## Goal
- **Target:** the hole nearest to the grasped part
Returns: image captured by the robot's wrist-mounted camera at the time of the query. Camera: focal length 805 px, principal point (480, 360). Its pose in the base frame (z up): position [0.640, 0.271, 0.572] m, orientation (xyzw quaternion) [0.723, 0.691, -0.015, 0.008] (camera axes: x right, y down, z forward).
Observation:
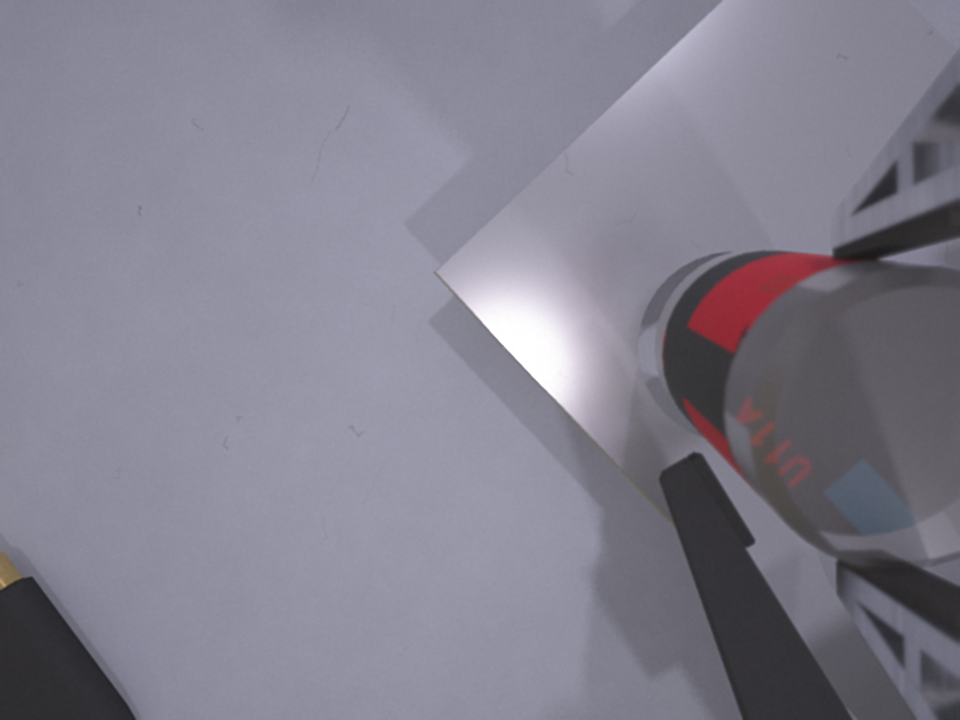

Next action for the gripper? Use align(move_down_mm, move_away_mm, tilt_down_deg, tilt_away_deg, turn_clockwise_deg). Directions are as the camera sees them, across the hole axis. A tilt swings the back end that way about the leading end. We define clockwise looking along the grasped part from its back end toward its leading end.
align(0.4, 1.2, -10, 1, 0)
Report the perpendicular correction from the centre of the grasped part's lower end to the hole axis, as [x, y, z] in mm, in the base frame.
[0.3, 1.2, 0.0]
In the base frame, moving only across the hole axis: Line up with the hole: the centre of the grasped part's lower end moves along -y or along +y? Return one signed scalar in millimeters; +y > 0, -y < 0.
1.2
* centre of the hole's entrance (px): (734, 347)
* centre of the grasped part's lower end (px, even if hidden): (747, 343)
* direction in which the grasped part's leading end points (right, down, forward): [0.03, -0.17, 0.99]
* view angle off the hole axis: 15.8 degrees
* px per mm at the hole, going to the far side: 5.2
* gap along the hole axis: 12.4 mm
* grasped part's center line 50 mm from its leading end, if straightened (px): (877, 331)
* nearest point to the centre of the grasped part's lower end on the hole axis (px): (754, 345)
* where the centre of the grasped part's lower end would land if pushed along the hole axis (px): (728, 345)
